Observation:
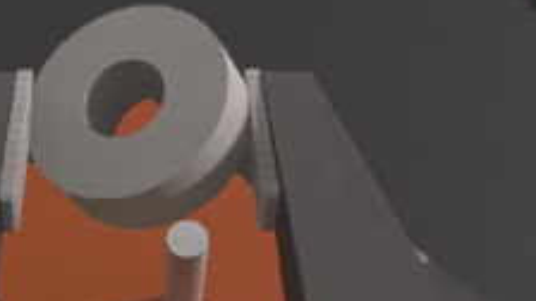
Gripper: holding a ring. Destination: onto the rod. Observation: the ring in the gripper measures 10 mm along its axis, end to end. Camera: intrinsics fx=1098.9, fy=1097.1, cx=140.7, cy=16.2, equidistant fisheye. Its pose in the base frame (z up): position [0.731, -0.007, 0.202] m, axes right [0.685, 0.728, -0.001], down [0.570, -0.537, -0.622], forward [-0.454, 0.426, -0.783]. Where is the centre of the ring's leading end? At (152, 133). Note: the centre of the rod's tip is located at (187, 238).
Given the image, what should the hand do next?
Swing the ring's top 22° right and 4° farther from the camera, pivoting on its leading end. Shift the ring 6.0 mm right. Then guide it straight on.
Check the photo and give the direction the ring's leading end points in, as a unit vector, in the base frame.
[0.23, 0.31, -0.92]
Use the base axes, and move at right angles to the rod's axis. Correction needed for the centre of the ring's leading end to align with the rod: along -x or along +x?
+x
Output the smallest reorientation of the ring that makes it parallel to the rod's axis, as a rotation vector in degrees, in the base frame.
[-18, 13, 0]
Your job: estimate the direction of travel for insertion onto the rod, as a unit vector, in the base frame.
[0.00, 0.00, -1.00]
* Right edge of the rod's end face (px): (208, 239)
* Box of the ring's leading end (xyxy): [59, 45, 252, 230]
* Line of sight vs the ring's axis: 36°
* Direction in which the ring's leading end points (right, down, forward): [0.38, 0.54, 0.75]
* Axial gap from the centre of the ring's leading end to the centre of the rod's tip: 32.9 mm
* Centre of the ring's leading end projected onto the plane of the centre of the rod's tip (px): (151, 239)
